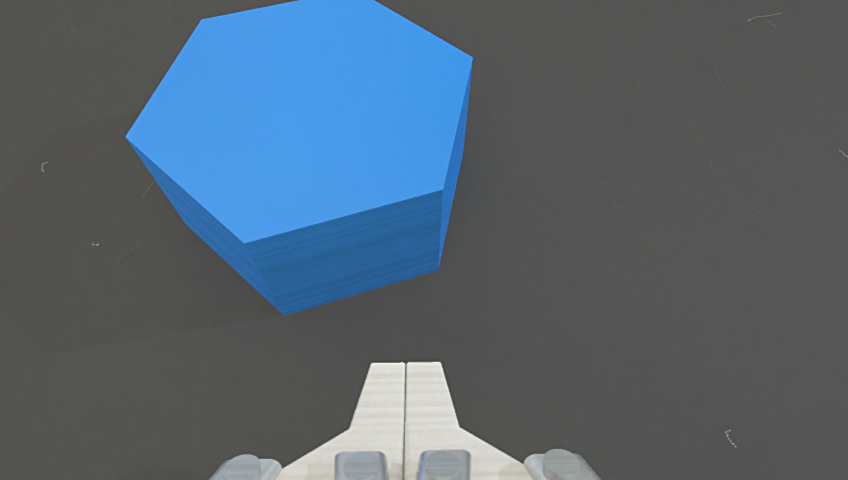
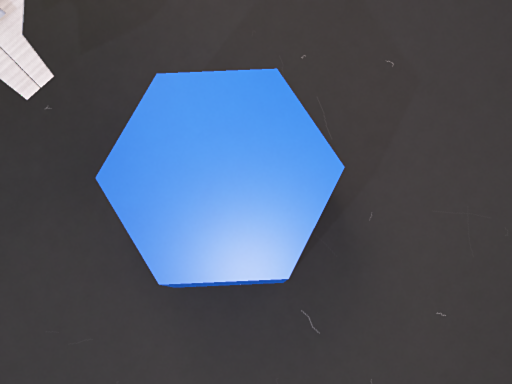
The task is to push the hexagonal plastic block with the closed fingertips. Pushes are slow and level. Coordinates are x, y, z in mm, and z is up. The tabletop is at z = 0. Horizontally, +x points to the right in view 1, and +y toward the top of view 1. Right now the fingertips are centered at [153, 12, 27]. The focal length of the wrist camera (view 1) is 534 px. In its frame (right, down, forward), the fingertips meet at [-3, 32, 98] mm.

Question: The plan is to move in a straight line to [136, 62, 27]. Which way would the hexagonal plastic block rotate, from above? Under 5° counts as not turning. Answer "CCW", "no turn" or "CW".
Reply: no turn
